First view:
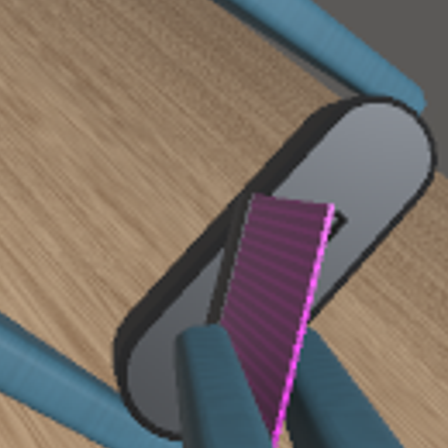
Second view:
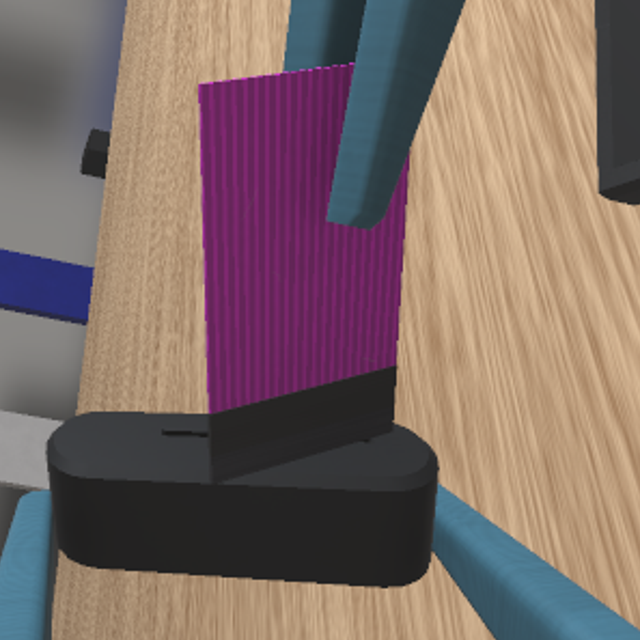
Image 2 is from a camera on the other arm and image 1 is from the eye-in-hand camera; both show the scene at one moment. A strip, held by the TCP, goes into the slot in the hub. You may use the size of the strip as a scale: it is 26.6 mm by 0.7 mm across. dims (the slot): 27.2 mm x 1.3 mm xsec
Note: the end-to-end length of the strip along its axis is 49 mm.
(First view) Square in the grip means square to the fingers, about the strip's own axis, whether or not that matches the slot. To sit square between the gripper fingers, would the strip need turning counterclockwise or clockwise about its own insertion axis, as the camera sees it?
Counterclockwise
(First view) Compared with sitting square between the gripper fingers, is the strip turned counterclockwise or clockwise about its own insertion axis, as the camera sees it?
Clockwise
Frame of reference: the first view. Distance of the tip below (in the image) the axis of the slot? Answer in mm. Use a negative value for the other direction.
+0.2
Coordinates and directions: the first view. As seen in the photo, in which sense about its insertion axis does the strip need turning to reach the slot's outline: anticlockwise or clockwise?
clockwise
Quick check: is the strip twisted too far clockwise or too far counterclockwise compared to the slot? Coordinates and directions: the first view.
counterclockwise
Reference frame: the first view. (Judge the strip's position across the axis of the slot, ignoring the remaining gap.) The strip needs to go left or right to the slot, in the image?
Right
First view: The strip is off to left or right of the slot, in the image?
Left
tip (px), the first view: [214, 301]
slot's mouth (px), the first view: [267, 299]
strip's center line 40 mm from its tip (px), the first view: [272, 351]
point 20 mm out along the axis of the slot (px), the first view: [300, 320]
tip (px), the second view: [304, 455]
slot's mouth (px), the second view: [264, 434]
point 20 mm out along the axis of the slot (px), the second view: [264, 300]
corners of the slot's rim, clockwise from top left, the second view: [164, 428], [369, 435], [371, 441], [163, 434]
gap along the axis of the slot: 0.1 mm
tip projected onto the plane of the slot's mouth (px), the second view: [304, 456]
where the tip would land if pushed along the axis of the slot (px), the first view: [213, 300]
